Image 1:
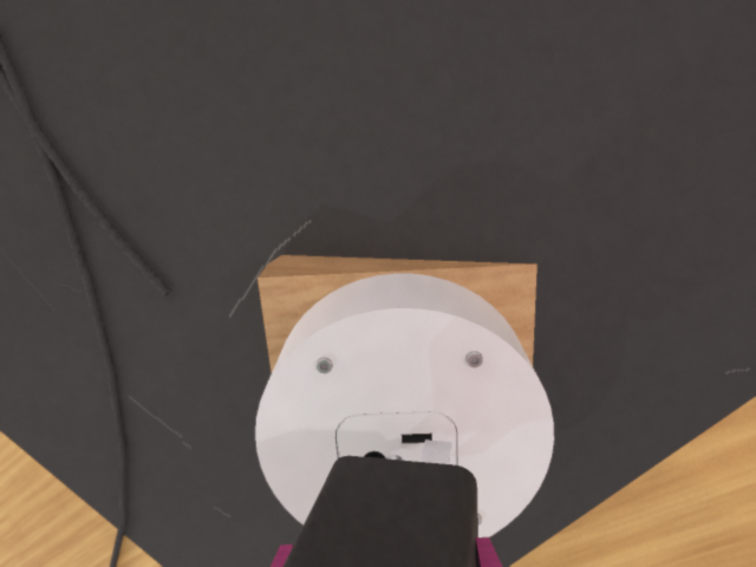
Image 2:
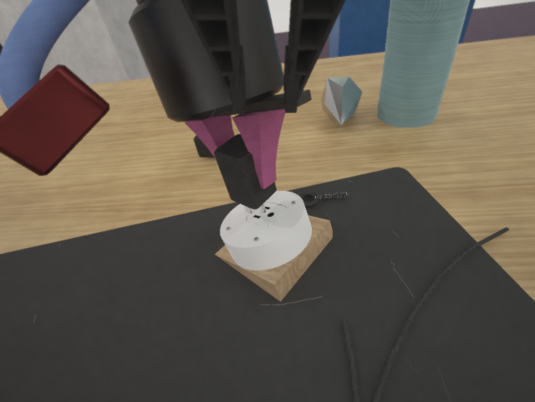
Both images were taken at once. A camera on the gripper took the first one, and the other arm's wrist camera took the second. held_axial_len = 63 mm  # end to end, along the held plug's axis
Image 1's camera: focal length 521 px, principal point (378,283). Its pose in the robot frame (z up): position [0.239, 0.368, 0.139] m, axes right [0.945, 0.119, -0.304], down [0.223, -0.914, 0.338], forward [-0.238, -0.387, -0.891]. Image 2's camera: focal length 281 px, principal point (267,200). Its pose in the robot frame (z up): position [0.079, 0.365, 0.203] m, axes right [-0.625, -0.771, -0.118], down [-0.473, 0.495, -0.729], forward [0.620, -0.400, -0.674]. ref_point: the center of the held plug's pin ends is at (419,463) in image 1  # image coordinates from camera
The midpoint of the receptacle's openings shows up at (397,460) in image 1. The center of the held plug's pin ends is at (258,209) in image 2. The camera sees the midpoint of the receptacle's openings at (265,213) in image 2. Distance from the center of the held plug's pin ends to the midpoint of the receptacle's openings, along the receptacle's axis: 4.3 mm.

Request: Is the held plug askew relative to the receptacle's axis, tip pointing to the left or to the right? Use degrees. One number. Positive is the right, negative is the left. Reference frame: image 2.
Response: -5
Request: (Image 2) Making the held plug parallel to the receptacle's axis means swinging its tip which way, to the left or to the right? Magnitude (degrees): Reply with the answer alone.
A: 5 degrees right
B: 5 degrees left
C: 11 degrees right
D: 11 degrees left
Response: A
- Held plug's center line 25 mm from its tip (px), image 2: (251,187)
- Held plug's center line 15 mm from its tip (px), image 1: (407,506)
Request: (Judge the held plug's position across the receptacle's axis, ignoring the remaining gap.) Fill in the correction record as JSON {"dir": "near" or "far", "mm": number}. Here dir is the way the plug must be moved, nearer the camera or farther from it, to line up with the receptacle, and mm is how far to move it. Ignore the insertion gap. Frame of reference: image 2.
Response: {"dir": "near", "mm": 3.2}
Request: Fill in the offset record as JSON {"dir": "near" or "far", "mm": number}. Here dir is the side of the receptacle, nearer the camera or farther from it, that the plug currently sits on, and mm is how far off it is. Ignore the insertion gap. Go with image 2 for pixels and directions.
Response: {"dir": "far", "mm": 3.2}
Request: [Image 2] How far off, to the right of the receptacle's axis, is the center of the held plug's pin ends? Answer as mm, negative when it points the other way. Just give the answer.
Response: -4.8
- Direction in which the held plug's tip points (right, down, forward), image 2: [0.19, 0.74, 0.65]
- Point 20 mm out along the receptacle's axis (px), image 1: (398,520)
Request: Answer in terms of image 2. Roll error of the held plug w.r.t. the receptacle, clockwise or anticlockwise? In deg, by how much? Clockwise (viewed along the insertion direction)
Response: Anticlockwise, 1 degree
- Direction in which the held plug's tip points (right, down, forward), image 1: [0.23, -0.31, 0.92]
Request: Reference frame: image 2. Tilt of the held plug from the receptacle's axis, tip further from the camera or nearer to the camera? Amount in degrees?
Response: Further, 11 degrees
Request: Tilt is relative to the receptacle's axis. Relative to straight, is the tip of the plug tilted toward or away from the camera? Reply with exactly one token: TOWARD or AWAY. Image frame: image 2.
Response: AWAY
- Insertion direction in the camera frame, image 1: [0.03, -0.34, 0.94]
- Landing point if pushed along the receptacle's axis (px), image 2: (259,213)
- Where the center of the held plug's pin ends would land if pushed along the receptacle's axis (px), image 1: (418,452)
